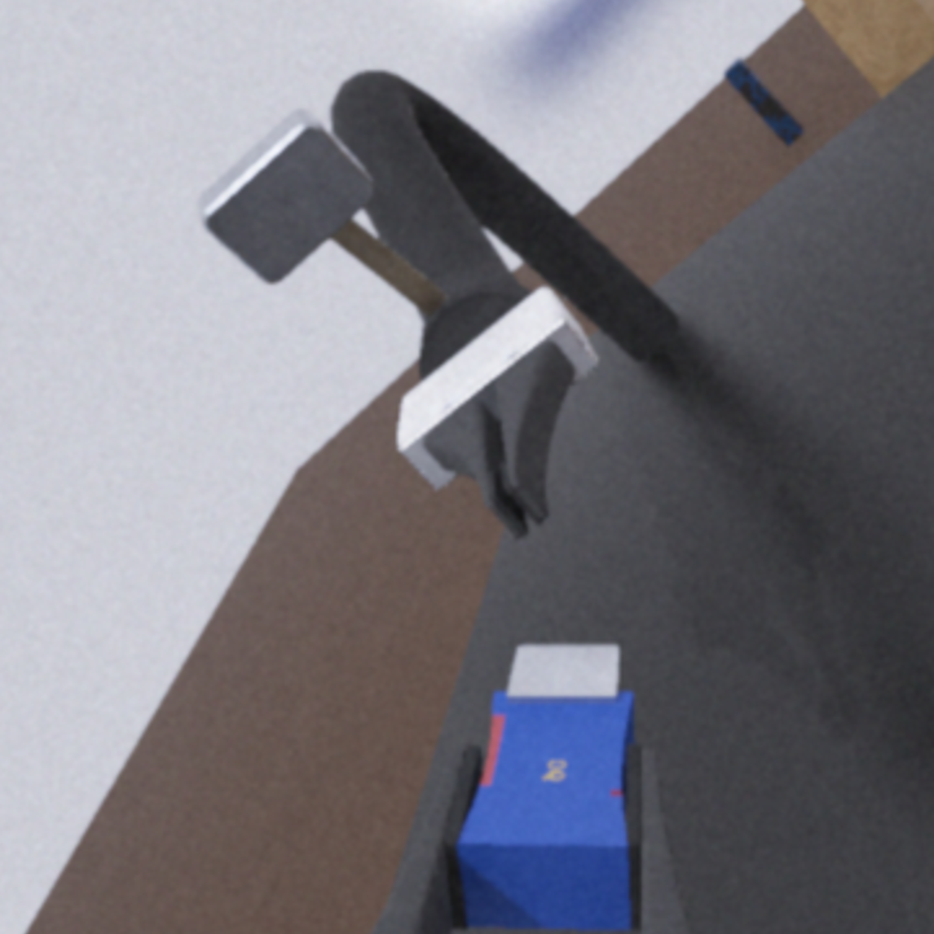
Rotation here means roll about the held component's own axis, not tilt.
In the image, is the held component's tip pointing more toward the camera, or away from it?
Away
